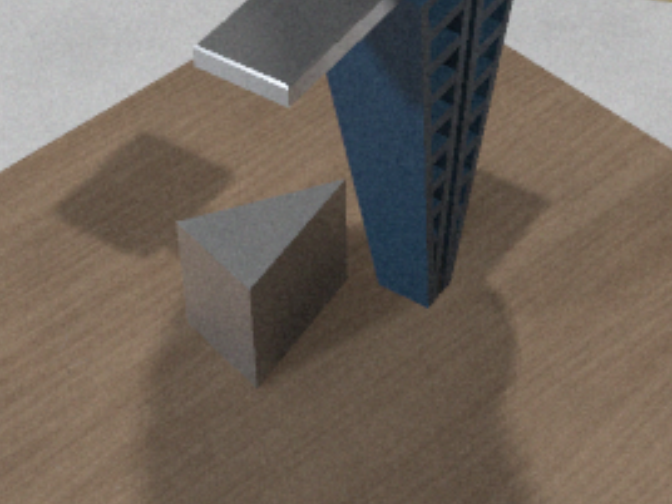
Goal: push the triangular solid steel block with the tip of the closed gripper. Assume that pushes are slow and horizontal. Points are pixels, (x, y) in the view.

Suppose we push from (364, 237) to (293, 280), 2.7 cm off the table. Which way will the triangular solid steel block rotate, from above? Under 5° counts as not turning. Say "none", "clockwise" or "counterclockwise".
none
